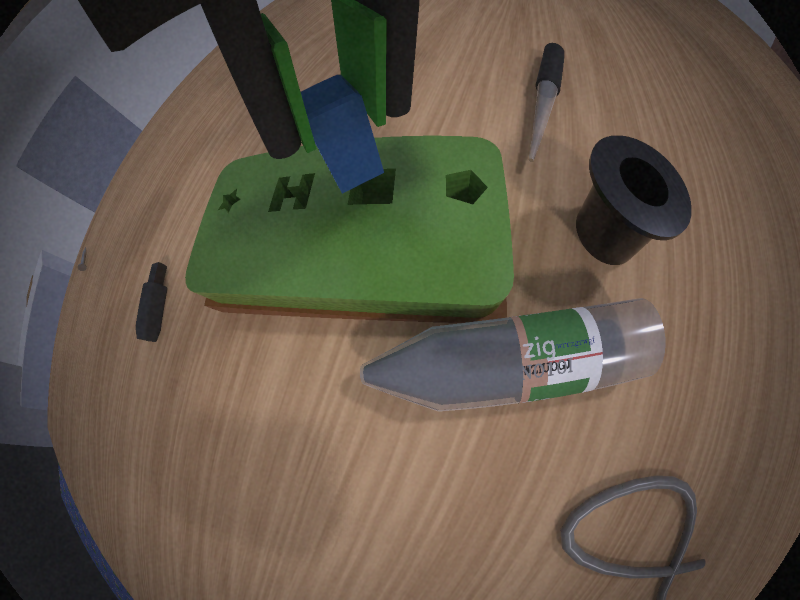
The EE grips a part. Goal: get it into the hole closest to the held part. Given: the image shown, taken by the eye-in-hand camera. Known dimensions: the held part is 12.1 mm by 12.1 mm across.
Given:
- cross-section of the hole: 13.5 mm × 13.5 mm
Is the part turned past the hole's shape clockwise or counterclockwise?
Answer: counterclockwise
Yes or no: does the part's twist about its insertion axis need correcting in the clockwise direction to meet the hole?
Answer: Yes
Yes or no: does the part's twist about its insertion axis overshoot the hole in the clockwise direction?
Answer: No
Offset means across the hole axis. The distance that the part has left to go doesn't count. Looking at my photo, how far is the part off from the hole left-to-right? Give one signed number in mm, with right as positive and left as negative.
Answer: -2.9 mm
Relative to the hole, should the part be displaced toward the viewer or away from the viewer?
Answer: Away from the viewer
